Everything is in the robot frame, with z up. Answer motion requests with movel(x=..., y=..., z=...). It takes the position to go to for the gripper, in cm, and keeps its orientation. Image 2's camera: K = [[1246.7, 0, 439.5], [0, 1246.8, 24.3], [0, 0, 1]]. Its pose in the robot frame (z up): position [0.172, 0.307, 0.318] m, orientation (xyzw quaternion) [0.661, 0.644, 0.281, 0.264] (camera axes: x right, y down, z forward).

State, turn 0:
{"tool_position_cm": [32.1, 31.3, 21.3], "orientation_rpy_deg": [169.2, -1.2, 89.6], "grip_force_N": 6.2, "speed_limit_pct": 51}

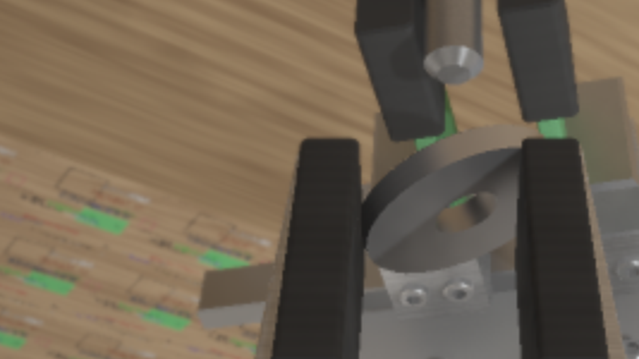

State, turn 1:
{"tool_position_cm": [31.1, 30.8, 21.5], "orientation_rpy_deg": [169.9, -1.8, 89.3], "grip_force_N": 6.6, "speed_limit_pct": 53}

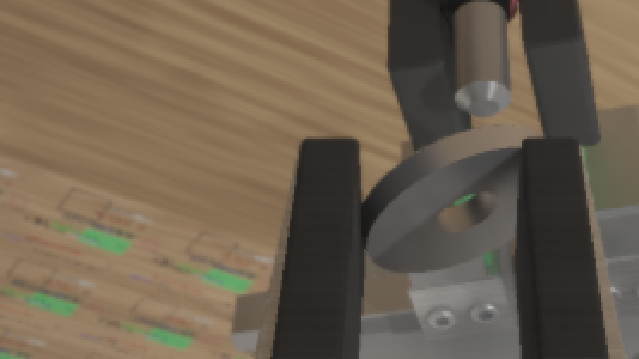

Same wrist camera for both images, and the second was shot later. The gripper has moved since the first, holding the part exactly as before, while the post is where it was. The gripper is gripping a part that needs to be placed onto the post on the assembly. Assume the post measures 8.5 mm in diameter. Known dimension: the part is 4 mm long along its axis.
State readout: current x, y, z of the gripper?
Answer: [31.1, 30.8, 21.5]

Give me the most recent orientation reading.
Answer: [169.9, -1.8, 89.3]

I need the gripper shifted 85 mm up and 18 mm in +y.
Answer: movel(x=31.1, y=32.6, z=30.0)
